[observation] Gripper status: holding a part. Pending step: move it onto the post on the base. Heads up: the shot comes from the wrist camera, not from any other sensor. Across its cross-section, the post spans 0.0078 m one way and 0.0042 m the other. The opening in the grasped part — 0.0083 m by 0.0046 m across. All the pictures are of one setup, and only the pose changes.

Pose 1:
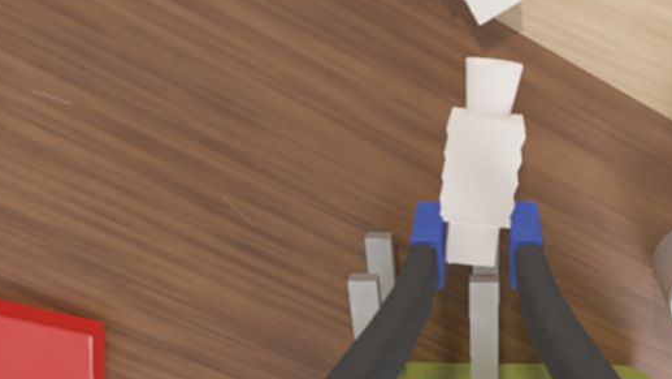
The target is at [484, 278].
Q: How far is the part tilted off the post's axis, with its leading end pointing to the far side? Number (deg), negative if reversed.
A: 0
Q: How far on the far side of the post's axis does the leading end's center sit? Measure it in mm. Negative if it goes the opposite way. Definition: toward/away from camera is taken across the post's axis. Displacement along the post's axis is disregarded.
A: 0
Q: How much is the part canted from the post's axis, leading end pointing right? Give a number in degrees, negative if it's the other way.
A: -7
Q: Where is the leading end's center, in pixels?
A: [469, 255]

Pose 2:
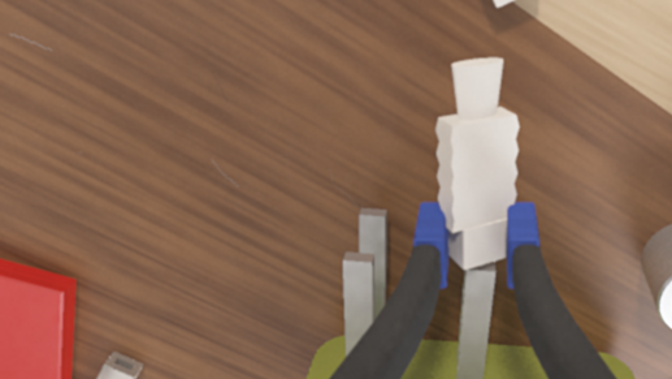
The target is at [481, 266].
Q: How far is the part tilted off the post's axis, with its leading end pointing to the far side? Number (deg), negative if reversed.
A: -3
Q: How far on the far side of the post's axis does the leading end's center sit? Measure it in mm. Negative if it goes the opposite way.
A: 0
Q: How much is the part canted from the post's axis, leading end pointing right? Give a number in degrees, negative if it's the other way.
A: 5
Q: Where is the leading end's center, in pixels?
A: [477, 255]

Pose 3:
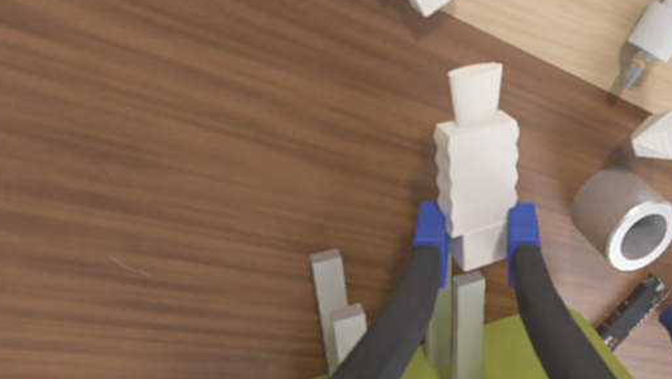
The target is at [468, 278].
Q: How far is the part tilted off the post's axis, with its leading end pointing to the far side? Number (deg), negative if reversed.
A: -2
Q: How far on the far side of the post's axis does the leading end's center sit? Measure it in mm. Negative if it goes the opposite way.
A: 4
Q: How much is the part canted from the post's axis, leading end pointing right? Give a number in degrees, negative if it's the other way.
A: 2
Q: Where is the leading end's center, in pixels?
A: [478, 255]

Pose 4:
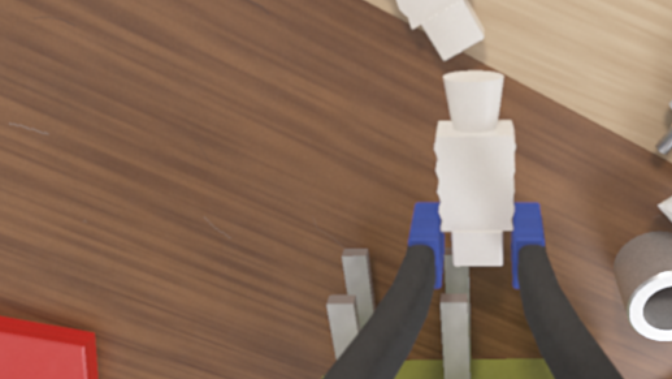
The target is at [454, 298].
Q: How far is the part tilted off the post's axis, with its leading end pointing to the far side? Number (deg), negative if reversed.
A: 6
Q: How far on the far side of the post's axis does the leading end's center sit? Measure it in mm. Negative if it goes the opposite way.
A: -5
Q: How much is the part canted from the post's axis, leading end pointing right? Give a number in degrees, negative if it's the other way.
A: 1
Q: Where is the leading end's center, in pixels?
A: [478, 254]

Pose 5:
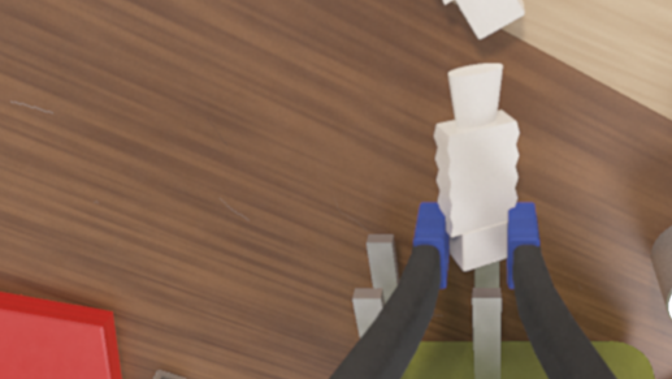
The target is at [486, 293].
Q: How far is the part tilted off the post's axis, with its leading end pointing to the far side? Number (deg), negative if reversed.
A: -4
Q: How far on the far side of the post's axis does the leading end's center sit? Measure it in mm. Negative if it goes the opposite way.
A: 3
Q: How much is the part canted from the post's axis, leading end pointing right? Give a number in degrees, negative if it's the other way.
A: 0
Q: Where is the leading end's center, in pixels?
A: [478, 255]

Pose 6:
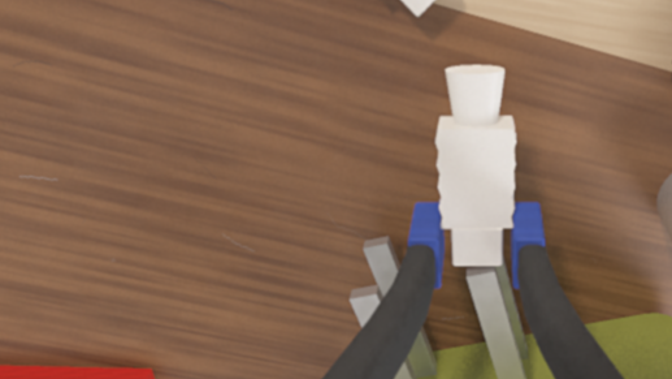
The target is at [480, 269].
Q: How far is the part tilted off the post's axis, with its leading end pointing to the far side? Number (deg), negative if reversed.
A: 3
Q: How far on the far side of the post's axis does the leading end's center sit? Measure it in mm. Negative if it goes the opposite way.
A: 2
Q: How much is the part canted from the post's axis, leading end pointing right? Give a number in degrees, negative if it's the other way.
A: -12
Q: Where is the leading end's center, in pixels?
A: [477, 255]

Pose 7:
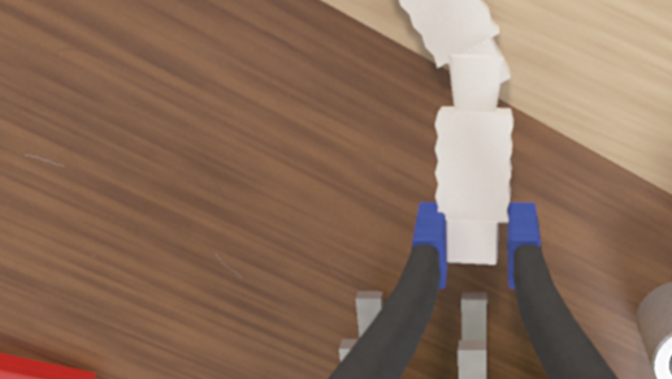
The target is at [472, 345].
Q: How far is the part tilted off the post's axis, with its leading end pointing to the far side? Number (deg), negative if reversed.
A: -7
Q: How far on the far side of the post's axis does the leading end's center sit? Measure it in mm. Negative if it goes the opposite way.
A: 4
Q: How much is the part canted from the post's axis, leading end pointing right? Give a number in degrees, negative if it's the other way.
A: -1
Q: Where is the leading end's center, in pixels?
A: [472, 256]

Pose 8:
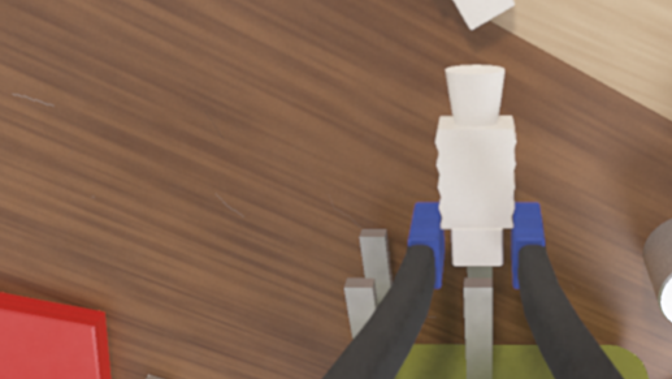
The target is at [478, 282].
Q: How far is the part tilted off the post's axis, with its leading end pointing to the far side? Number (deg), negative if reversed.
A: 0
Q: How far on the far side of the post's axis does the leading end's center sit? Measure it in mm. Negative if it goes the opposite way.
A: 0
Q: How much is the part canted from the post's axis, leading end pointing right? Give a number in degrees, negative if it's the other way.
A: 0
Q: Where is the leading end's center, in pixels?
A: [477, 255]
